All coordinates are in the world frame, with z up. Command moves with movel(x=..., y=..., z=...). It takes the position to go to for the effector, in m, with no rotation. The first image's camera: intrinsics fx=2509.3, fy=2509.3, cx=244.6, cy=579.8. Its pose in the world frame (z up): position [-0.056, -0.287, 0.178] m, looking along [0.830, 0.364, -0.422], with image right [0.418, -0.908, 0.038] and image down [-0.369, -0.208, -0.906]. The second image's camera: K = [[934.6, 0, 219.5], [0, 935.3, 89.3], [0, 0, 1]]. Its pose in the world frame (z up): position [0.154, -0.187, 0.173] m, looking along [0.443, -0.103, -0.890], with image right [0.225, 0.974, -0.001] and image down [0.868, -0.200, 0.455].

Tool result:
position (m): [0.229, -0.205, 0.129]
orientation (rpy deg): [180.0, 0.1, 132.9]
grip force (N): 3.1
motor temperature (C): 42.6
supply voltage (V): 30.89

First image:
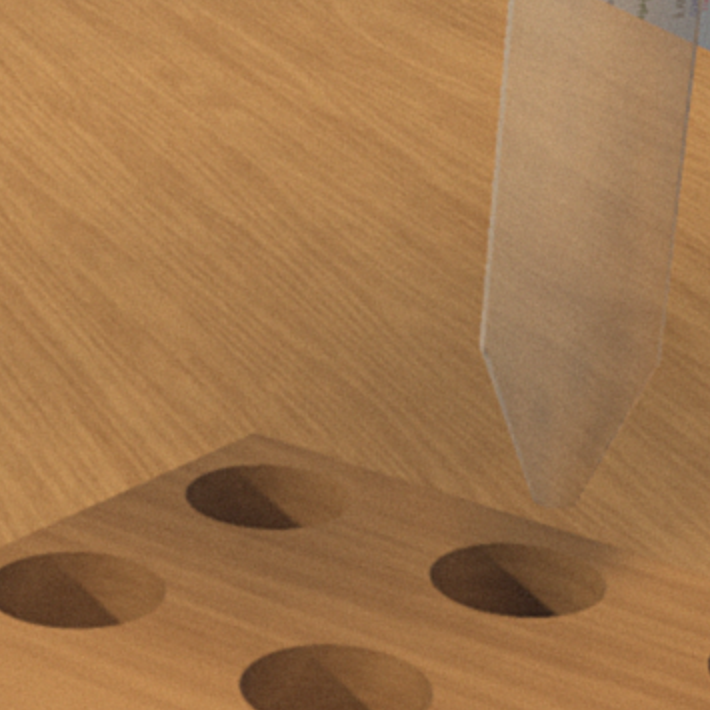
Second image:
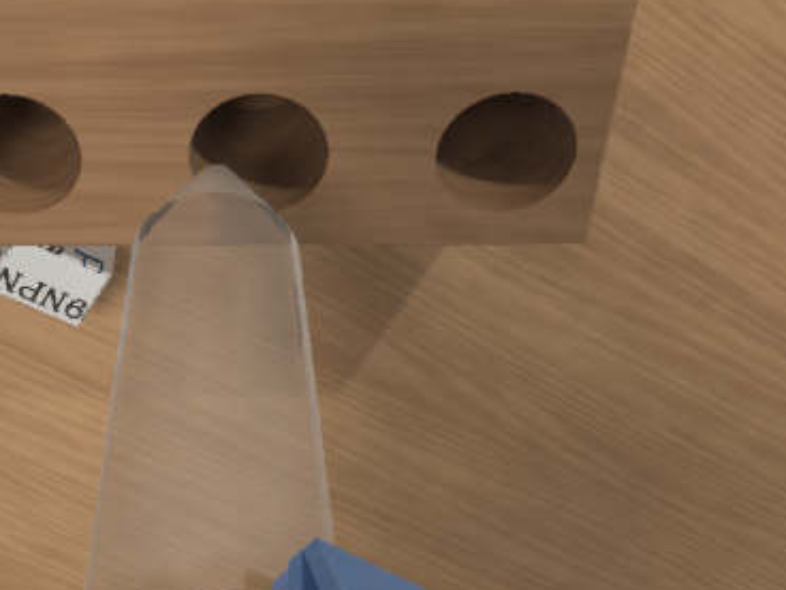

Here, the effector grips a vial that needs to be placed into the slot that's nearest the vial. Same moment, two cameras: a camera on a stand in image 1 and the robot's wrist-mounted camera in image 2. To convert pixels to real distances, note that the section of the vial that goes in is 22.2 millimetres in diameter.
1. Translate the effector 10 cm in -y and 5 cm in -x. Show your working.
Now at [0.229, -0.205, 0.129]
Move by [-0.050, -0.100, 0.000]
x: 0.229 - 0.050 = 0.179
y: -0.205 - 0.100 = -0.305
z: 0.129 + 0.000 = 0.129
Answer: movel(x=0.179, y=-0.305, z=0.129)

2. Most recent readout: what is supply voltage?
30.89 V
